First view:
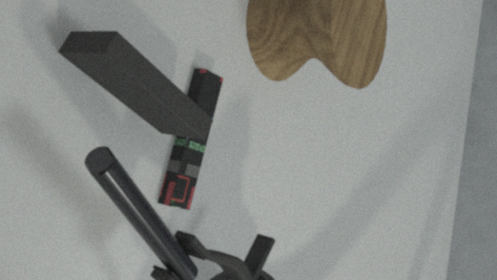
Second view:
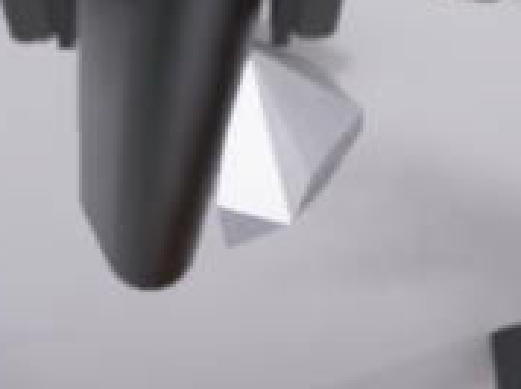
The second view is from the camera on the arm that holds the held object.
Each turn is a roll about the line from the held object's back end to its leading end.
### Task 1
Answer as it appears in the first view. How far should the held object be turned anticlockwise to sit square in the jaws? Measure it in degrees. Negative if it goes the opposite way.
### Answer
26
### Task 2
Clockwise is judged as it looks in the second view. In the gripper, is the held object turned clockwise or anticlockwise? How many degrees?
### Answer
Anticlockwise, 26 degrees
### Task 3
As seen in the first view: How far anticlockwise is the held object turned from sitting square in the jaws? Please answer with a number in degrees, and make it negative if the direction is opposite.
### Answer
-26
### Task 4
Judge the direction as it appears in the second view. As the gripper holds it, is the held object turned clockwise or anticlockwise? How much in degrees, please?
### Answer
Anticlockwise, 26 degrees
